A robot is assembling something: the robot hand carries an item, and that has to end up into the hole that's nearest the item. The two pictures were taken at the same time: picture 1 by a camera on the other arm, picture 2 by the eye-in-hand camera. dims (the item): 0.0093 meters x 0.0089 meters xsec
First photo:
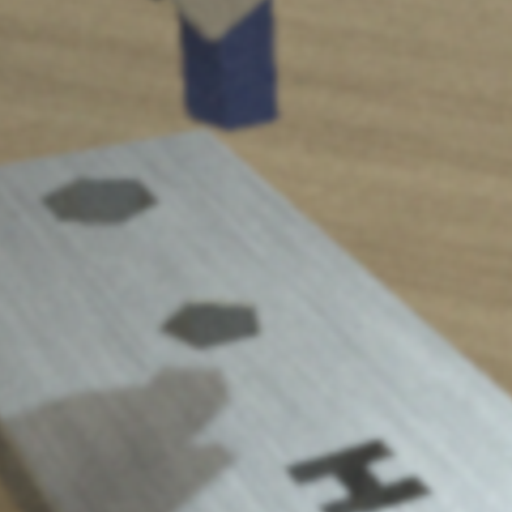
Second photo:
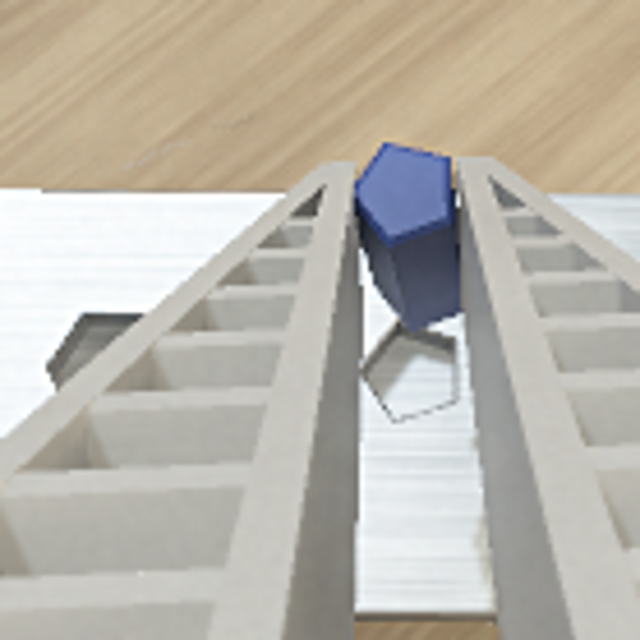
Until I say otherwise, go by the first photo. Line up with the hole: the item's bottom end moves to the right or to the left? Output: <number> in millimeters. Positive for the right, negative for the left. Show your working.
Tip at x=234, y=117, hole at x=211, y=321
Gap along the axis ≈ 23.9 mm
Pushed straight in, it lands at x=241, y=322
Its miss has a component of 30.3 px to the right
Scale that way ≈ 9.4 px/mm
Offset = 30.3 / 9.4 = 3.2 mm
Answer: -3.2
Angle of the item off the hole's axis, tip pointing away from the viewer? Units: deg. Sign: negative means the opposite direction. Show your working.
Tip at x=234, y=117
10 mm back along its center line: x=229, y=21
If it were straight, that would be at x=231, y=22
The difference has a component of 1.5 px away from the viewer
At about 3.48 px/mm, that's 1.5 / 3.48 = 0.4 mm
Its top leans asin(0.4 / 10) = 2° that way, so its tip points toward the viewer
Answer: -2
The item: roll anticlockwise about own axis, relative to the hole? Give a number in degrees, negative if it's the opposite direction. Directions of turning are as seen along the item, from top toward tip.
3
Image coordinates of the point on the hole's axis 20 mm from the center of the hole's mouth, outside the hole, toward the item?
x=203, y=151
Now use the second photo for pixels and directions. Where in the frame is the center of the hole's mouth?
x=411, y=369
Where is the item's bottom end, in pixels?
x=425, y=287
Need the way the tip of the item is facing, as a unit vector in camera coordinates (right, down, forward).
[0.06, 0.40, 0.91]
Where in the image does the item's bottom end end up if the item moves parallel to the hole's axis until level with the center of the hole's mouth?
x=426, y=345
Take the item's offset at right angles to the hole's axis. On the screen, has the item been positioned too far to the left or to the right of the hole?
It has been positioned too far to the right.
